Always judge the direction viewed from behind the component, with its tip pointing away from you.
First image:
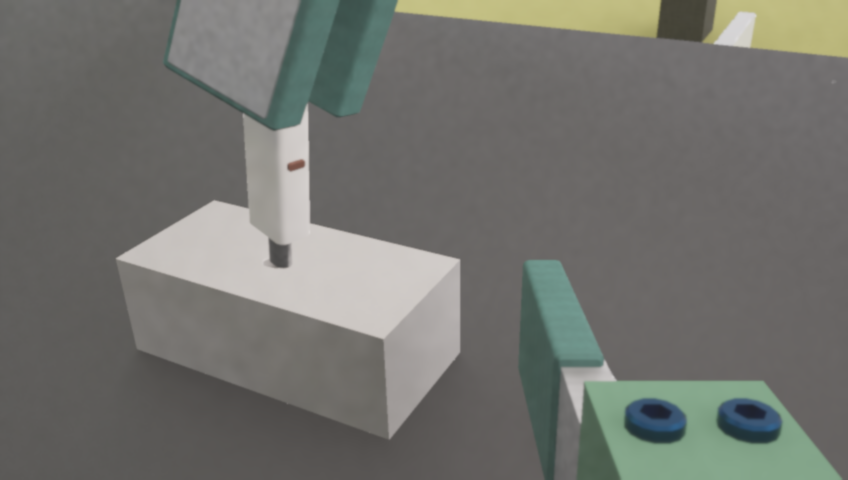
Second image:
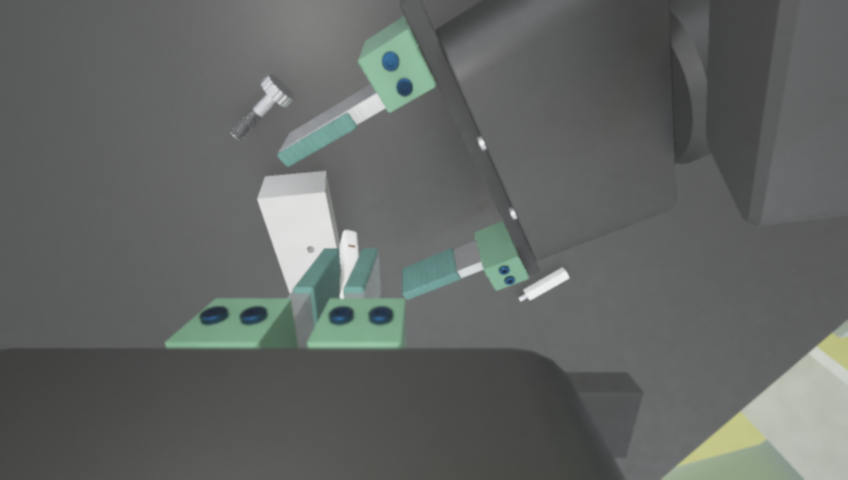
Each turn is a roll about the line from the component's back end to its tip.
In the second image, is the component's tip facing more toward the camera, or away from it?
Away

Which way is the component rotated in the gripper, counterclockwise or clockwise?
Clockwise
